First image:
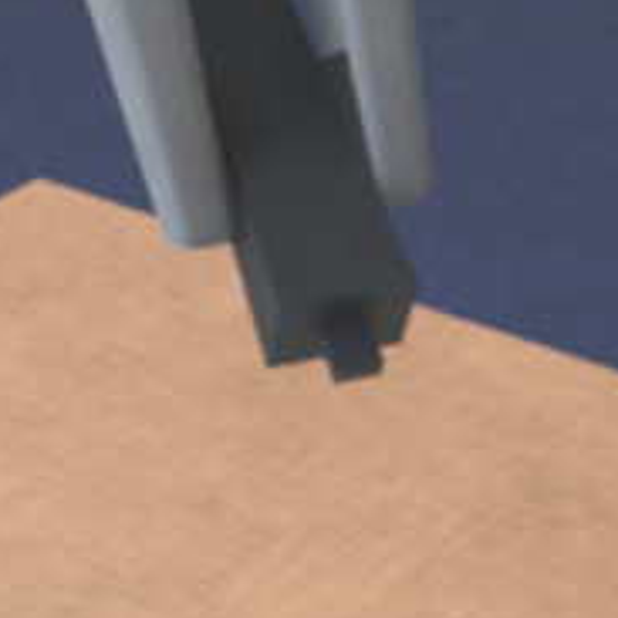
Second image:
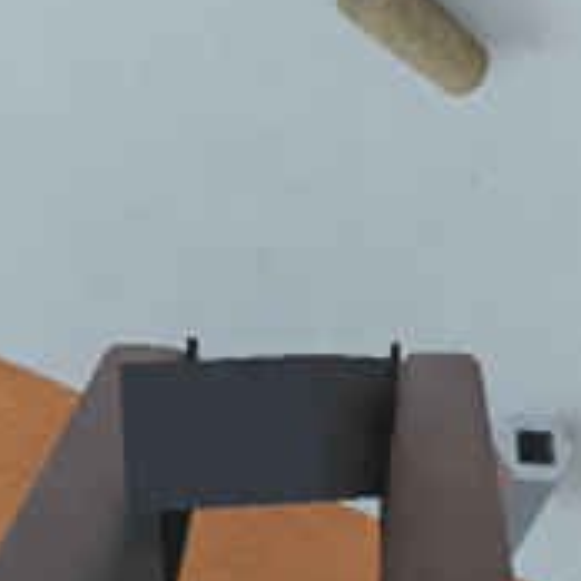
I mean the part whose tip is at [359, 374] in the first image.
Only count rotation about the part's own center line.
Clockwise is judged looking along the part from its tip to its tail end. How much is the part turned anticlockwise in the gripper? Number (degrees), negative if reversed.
-5
